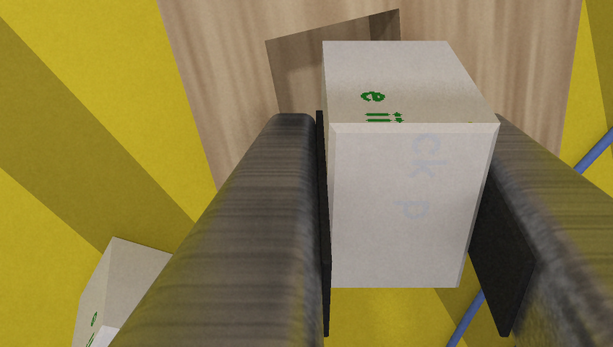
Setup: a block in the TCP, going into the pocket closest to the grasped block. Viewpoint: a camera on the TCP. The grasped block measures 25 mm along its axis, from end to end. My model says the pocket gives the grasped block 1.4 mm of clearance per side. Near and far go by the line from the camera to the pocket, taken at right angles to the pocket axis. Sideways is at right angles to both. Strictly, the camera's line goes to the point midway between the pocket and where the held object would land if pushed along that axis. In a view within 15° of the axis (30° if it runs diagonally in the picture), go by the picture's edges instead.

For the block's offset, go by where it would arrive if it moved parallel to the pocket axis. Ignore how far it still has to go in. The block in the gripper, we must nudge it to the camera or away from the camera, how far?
To the camera, 3.1 mm.
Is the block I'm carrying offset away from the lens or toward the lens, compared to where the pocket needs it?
It's offset away from the lens.
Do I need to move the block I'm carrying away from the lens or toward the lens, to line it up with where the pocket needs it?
I need to move it toward the lens.
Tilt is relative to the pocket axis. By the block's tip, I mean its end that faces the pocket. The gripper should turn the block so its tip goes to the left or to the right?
So the tip goes to the left.
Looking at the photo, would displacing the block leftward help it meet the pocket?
Yes
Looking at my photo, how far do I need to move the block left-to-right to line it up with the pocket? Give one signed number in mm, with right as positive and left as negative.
-3.3 mm
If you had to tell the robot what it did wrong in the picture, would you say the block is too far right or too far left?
I'd say it's too far right.
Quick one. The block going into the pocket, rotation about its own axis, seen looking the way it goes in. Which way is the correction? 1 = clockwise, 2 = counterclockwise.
2
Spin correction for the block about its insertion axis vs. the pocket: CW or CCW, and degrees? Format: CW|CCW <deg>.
CCW 9.0
